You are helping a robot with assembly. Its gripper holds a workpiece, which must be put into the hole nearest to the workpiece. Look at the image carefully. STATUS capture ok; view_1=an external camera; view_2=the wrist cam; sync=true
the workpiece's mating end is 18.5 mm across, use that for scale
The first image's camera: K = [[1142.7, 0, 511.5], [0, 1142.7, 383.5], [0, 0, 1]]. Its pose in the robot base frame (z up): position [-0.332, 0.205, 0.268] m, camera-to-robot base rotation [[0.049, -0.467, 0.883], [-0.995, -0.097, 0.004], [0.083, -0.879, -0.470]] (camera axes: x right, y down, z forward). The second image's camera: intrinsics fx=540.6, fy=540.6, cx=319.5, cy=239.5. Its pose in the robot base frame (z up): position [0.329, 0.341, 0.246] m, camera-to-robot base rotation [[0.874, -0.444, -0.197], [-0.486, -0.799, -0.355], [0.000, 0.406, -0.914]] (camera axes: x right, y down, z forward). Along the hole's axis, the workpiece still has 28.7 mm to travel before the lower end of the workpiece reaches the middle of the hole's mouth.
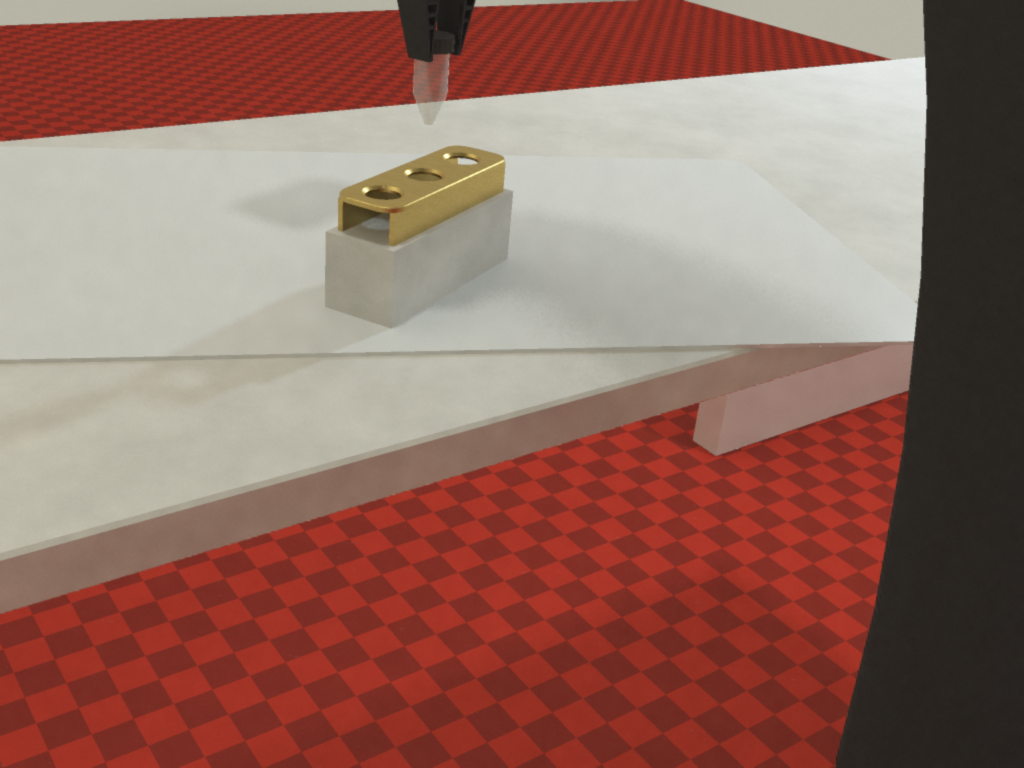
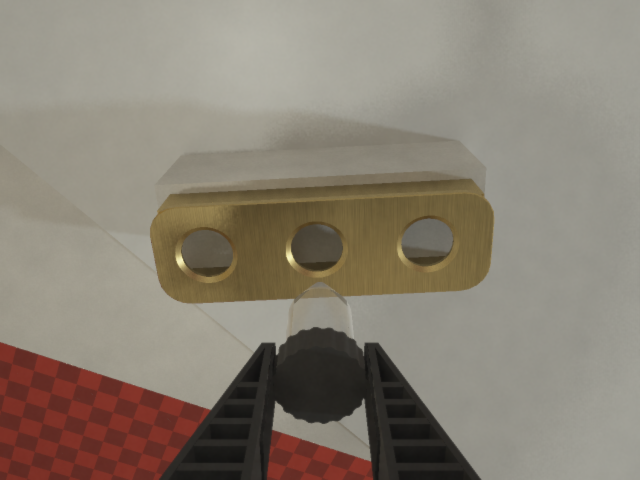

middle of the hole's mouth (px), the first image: (424, 174)
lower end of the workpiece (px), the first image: (428, 123)
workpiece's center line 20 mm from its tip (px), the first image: (430, 87)
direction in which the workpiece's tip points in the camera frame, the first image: [-0.08, 0.88, 0.47]
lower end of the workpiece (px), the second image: (319, 288)
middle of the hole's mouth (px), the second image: (316, 250)
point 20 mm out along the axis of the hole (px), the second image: (316, 275)
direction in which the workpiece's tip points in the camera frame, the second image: [0.00, -0.41, 0.91]
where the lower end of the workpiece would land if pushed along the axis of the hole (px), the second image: (319, 250)
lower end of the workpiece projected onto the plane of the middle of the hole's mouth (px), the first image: (426, 174)

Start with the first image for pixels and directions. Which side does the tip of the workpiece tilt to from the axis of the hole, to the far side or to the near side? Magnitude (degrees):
0.0°

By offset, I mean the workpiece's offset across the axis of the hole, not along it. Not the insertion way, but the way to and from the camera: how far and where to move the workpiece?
0.9 mm closer to the camera
